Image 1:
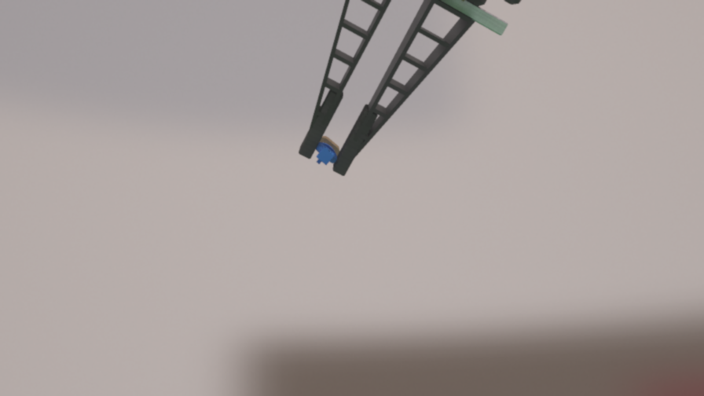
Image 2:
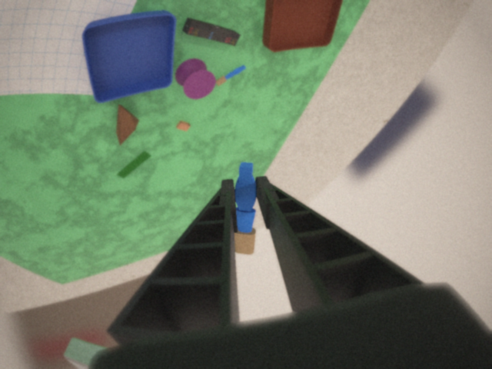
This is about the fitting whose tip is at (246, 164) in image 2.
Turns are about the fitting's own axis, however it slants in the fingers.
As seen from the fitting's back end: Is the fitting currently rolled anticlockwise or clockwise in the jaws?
anticlockwise
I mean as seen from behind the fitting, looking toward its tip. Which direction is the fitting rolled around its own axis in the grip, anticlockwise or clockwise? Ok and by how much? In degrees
anticlockwise, 13°
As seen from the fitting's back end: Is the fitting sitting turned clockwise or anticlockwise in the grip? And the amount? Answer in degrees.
anticlockwise, 13°
